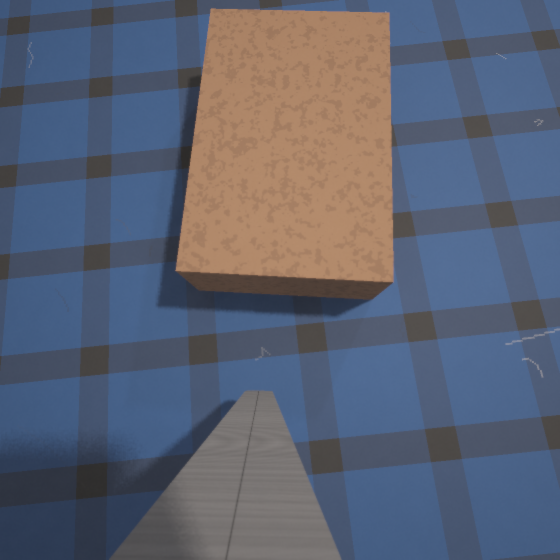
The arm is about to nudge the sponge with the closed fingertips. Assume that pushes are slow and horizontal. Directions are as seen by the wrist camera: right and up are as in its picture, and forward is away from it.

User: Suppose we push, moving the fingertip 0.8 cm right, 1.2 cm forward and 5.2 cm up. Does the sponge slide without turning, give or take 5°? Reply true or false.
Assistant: true

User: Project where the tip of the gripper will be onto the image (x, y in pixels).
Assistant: (283, 246)

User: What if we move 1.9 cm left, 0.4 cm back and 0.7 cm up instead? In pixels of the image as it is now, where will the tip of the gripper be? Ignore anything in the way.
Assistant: (200, 378)

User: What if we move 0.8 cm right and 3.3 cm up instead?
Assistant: (284, 297)

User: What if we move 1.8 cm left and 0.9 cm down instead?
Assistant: (206, 422)
